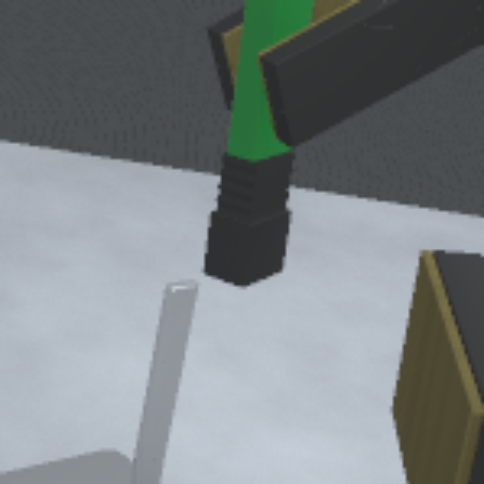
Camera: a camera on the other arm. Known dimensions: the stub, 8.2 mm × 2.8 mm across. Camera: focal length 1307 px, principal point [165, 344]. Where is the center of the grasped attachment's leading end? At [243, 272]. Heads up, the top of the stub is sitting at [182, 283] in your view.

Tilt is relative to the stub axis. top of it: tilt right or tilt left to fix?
right
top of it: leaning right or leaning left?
left
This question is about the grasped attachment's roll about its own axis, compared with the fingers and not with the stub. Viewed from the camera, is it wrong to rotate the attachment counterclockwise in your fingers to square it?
Yes
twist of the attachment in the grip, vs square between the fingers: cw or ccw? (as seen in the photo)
ccw
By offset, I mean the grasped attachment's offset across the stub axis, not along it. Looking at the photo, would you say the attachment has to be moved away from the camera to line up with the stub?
No
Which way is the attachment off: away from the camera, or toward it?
away
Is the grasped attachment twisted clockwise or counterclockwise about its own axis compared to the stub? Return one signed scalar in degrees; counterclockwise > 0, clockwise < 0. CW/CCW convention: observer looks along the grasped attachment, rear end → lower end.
+19
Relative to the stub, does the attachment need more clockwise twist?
Yes.
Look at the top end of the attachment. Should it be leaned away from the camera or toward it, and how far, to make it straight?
Toward the camera, 4 degrees
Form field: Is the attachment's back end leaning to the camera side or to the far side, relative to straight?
The back end leans 4° to the far side.
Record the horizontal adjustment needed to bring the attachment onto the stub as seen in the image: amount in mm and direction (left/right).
12.5 mm left
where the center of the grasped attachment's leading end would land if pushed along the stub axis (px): [242, 278]
